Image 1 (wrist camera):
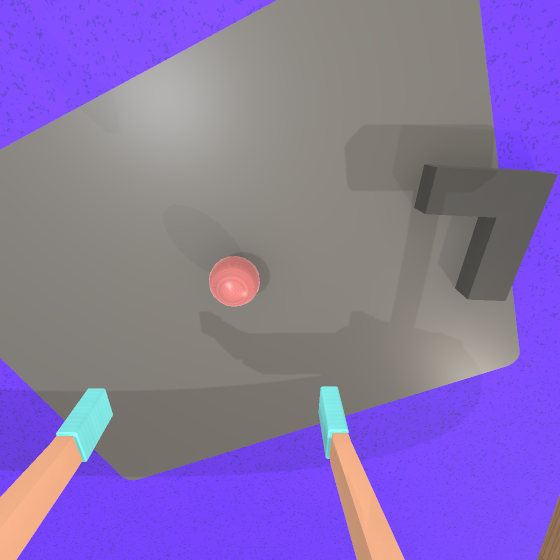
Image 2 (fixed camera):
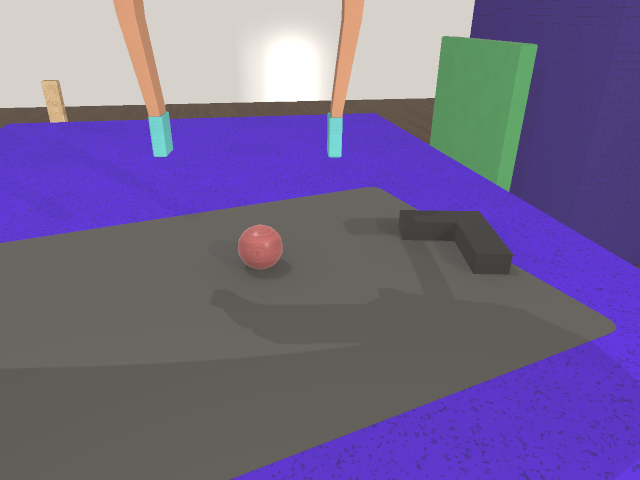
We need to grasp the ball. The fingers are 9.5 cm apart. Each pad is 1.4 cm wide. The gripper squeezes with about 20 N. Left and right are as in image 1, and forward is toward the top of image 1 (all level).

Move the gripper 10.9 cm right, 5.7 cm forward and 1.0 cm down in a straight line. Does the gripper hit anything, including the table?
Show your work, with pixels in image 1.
Path of the gripper's tip: (215, 400) to (473, 276)
Height above the table: 9.1 cm to 8.2 cm
Nothing is in the way.
Answer: No
